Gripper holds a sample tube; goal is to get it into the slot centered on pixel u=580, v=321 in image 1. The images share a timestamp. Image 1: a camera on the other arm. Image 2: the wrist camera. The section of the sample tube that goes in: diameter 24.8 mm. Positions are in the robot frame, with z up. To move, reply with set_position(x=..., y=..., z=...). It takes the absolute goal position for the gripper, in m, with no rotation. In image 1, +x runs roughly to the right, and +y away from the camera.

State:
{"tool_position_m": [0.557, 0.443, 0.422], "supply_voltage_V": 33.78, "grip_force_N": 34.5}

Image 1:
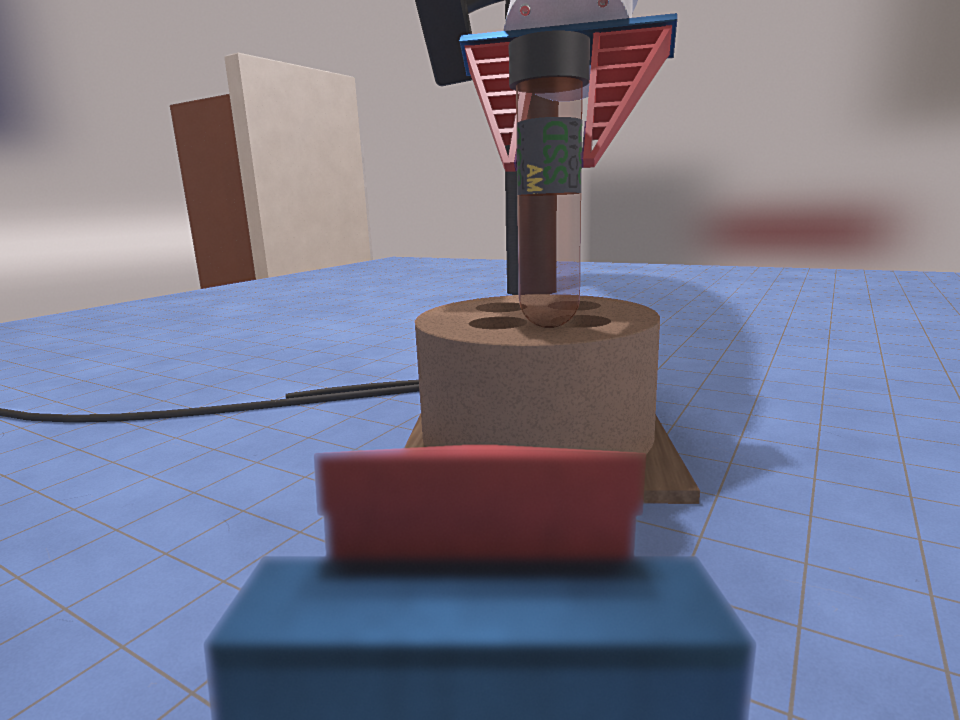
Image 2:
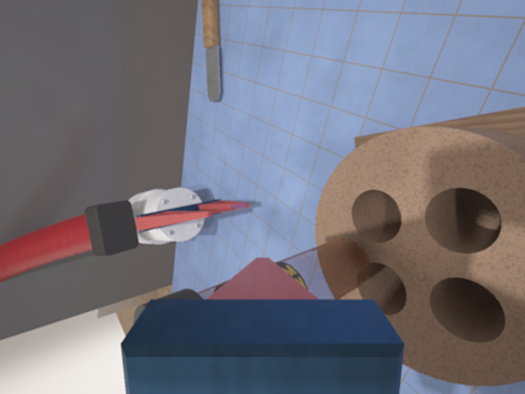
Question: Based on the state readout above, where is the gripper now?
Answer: [0.557, 0.443, 0.422]
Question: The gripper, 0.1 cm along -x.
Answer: set_position(x=0.556, y=0.443, z=0.422)
